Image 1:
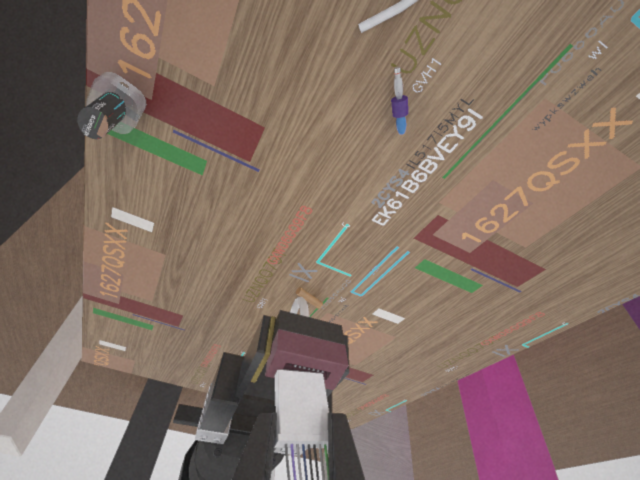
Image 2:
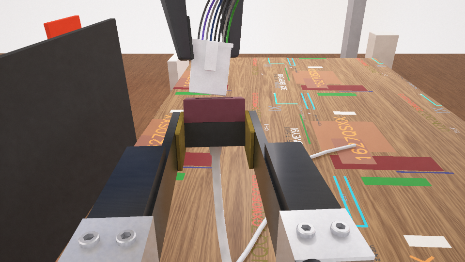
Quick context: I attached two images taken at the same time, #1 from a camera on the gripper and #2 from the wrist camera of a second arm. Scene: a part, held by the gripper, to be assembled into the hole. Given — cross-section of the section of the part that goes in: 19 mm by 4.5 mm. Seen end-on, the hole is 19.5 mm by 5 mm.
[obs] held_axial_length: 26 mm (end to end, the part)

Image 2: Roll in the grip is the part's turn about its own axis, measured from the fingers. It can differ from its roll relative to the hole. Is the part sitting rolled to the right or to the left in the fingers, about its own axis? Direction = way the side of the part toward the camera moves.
Left
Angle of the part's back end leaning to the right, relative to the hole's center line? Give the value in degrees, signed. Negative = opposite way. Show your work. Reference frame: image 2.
Leading end at (207, 93)
20 mm back along its center line: (211, 53)
If it were straight, that would be at (206, 53)
The difference has a component of 5.0 px to the right
At about 2.0 px/mm, that's 5.0 / 2.0 = 2.5 mm
Its back end leans asin(2.5 / 20) = 7° that way, so its leading end points to the left
=> 7
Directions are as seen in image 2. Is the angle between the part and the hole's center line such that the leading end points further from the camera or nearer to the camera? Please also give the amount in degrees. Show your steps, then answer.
If it were straight, the part would be seen about 87° from end-on
It's seen about 82° from end-on
Its back end leans 87 - 82 = 5° nearer to the camera, so its leading end points further from the camera
=> 5 degrees further
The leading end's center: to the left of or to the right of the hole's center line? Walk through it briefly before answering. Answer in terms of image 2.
Leading end at (207, 93), hole at (214, 98)
Gap along the axis ≈ 2.3 mm
Pushed straight in, it lands at (207, 98)
Its miss has a component of 6.6 px to the left
Scale that way ≈ 1.94 px/mm
Offset = 6.6 / 1.94 = 3.4 mm
=> Left
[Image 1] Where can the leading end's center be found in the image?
(299, 374)
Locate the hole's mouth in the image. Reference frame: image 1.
(306, 371)
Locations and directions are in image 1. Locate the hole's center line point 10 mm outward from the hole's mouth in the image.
(307, 393)
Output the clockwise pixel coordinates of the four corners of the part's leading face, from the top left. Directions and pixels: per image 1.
(277, 369), (323, 373), (319, 379), (274, 376)
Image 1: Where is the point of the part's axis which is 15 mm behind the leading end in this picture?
(302, 411)
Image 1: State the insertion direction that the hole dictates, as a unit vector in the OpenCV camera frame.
[-0.06, -0.48, 0.88]
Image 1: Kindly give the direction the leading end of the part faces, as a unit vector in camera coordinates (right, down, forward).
[-0.14, -0.58, 0.80]
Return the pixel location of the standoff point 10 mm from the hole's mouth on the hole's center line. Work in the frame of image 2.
(213, 78)
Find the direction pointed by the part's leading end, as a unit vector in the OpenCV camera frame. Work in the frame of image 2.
[-0.12, 0.96, 0.25]
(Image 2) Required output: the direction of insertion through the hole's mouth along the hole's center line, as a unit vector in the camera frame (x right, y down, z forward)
[0.01, 0.99, 0.17]
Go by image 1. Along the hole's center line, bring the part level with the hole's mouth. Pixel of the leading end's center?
(299, 369)
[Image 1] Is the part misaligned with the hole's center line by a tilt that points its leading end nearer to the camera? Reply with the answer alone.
Yes
